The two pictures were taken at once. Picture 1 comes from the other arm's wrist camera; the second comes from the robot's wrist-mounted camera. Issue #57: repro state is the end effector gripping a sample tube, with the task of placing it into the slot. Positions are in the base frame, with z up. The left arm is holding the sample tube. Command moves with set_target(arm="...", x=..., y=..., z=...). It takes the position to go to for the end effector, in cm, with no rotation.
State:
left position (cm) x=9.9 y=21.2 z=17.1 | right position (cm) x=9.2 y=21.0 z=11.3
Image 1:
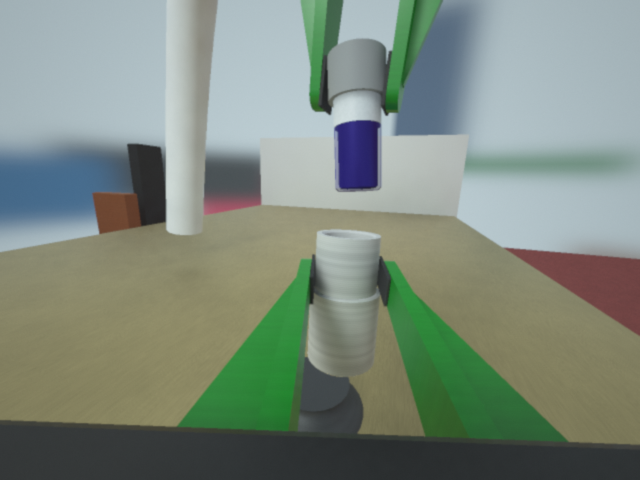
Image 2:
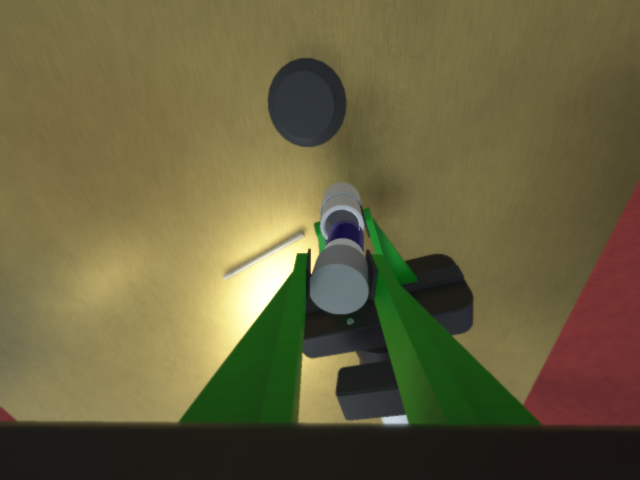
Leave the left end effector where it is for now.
set_target(arm="left", x=9.9, y=21.2, z=17.1)
